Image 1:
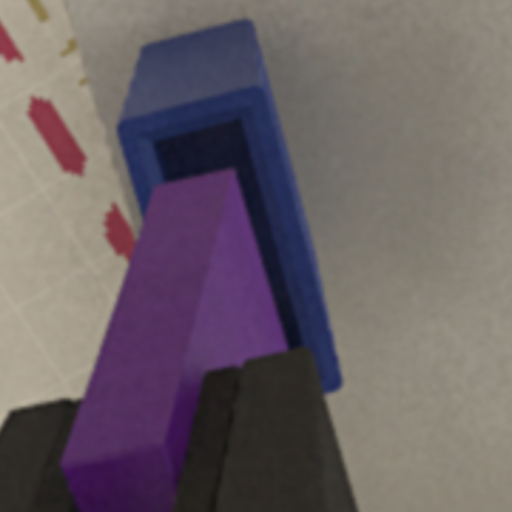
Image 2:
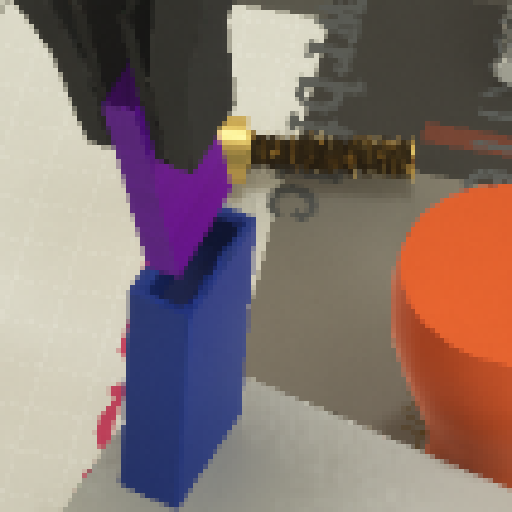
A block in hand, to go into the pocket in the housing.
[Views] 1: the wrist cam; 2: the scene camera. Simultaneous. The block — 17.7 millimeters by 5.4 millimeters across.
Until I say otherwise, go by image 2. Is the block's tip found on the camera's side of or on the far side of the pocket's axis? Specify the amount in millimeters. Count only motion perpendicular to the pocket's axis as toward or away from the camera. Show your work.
Image 2: tip at (190, 229), pocket at (193, 254)
Image 1: tip at (231, 294), pocket at (232, 259)
Let g be the gap along the axis, d the offset away from image 2's camera, and s the offset to the right in image 2
s ≈ -0.8 mm
In image 2 it looks 3.8 mm out along the axis: 0.66 g + 0.75 d = 3.8
In image 1 it looks 2.4 mm out along the axis: 0.21 g - 0.77 d - 0.6 s = 2.4
Solving: g = 6.6 mm, d = -0.7 mm
=> 0.7 mm to the camera's side

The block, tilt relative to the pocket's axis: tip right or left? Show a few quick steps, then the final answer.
Tip at (190, 229)
10 mm back along its center line: (179, 188)
If it were straight, that would be at (193, 183)
The difference has a component of 13.3 px left
At about 6.78 px/mm, that's 13.3 / 6.78 = 2.0 mm
Its rear end leans asin(2.0 / 10) = 12° that way, so its tip points right
=> right

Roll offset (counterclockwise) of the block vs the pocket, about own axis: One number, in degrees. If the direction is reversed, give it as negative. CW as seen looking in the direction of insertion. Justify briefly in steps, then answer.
Across its tip, its midline runs from (174, 224) to (206, 234)
Matched to the pocket, that would run from (174, 224) to (206, 234)
So it's rolled about 0°
=> 0

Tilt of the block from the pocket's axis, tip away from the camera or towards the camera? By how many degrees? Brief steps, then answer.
Tip at (190, 229)
10 mm back along its center line: (179, 188)
If it were straight, that would be at (193, 183)
The difference has a component of 4.2 px towards the camera
At about 4.98 px/mm, that's 4.2 / 4.98 = 0.8 mm
Its rear end leans asin(0.8 / 10) = 5° that way, so its tip points away from the camera
=> 5 deg away
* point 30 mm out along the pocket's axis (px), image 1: (236, 369)
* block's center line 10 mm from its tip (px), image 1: (217, 358)
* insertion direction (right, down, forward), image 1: [-0.10, -0.30, 0.95]
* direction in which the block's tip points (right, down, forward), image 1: [0.01, -0.48, 0.88]
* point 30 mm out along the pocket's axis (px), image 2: (203, 117)
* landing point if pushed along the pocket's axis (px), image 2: (188, 258)
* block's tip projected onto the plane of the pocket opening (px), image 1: (230, 273)
